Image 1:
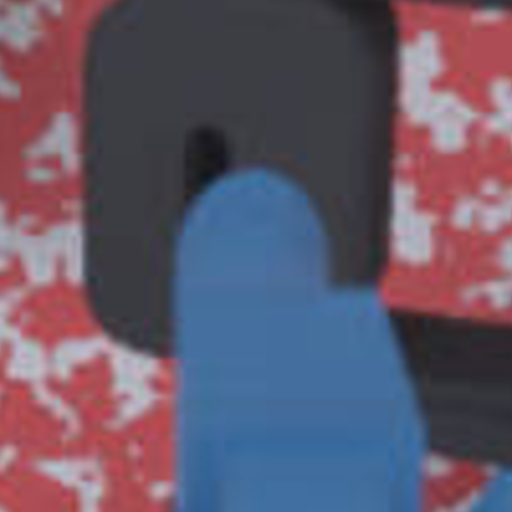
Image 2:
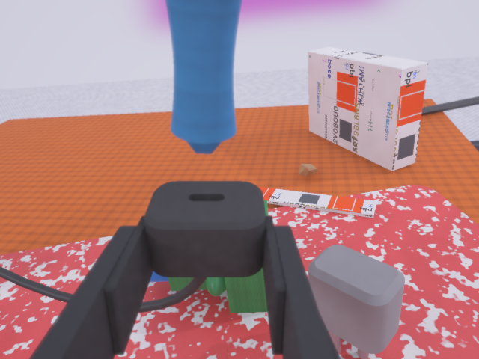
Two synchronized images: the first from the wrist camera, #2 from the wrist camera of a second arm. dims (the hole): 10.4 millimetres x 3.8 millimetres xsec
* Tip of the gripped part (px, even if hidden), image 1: (248, 248)
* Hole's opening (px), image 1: (205, 187)
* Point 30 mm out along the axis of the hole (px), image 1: (114, 299)
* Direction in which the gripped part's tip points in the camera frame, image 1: [-0.13, -0.29, 0.95]
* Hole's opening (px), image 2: (206, 197)
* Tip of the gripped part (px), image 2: (203, 152)
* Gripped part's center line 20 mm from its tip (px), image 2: (203, 75)
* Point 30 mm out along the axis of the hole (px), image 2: (201, 90)
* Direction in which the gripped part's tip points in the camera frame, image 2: [-0.06, 0.74, 0.67]
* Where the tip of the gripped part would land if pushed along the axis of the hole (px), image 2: (206, 211)
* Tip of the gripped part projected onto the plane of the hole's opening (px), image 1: (290, 188)
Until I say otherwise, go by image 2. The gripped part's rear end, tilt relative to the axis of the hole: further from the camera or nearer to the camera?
Nearer
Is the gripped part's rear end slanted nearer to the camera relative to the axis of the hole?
Yes
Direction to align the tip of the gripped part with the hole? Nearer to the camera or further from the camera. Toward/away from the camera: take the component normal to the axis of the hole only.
Further
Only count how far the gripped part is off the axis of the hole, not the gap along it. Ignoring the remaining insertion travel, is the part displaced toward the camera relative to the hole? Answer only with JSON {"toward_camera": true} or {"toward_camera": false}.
{"toward_camera": true}
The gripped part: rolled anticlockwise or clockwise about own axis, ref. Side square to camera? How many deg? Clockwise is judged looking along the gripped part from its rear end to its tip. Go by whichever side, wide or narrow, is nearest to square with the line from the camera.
3.4° clockwise
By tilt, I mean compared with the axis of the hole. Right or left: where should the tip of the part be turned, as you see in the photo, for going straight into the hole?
right
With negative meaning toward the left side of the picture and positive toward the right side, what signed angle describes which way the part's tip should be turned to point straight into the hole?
+2.1°
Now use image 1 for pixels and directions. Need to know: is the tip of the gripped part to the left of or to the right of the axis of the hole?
Right
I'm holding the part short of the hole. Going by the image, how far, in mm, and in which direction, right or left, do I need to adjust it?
7.1 mm, left
